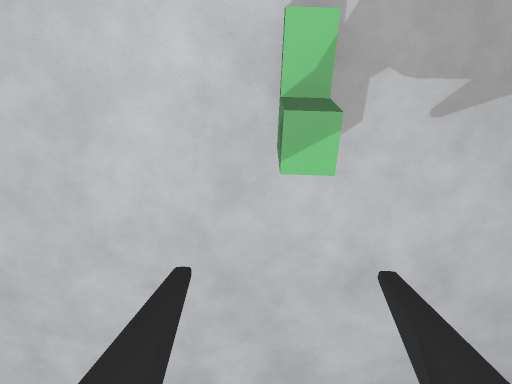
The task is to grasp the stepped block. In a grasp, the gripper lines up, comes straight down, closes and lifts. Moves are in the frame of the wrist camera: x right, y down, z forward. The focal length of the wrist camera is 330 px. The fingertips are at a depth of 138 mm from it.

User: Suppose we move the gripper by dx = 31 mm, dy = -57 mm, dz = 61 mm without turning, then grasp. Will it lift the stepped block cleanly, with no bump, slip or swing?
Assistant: Yes.

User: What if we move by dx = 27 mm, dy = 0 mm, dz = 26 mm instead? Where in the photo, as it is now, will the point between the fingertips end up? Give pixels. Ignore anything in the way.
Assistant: (334, 260)

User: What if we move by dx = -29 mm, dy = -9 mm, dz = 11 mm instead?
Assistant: (217, 246)

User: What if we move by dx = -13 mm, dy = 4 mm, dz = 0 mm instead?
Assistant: (253, 283)

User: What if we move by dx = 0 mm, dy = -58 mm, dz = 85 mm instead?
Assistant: (273, 156)
